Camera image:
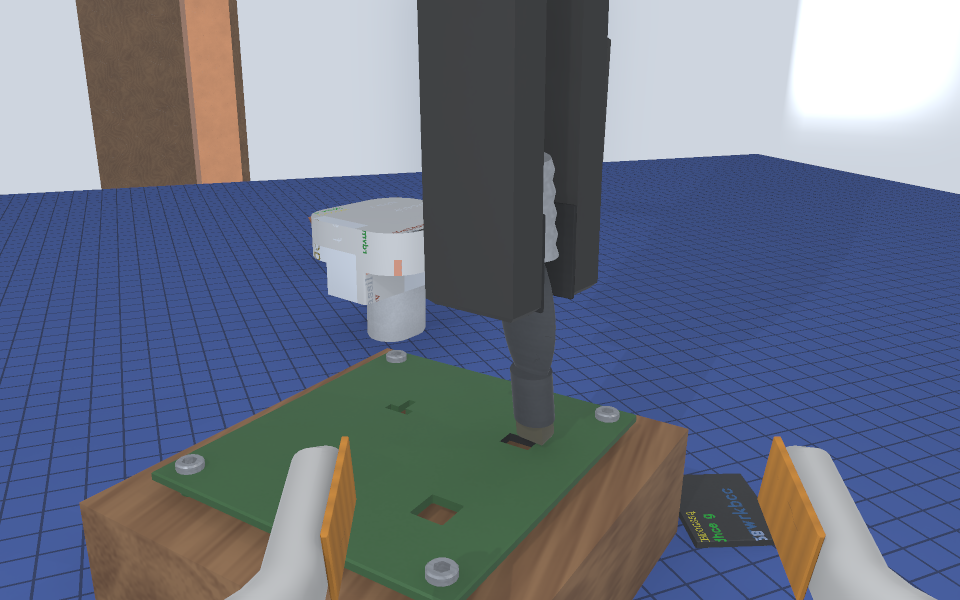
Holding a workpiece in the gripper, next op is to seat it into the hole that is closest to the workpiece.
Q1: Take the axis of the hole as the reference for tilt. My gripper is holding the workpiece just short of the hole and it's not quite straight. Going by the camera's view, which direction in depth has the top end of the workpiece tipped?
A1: Toward the camera

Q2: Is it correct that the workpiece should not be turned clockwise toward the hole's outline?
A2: Yes

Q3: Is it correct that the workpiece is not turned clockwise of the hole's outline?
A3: No

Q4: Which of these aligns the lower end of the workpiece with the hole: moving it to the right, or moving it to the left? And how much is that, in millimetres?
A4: 3.8 mm left

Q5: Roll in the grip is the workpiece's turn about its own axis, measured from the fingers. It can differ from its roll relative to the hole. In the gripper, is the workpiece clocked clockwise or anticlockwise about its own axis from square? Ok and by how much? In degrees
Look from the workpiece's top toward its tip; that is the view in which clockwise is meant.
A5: 0.1 degrees anticlockwise
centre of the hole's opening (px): x=518, y=441
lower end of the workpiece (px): x=535, y=436
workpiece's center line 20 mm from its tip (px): x=530, y=362
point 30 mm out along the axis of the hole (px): x=523, y=317
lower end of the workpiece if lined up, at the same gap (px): x=519, y=435
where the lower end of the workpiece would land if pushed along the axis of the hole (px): x=535, y=442
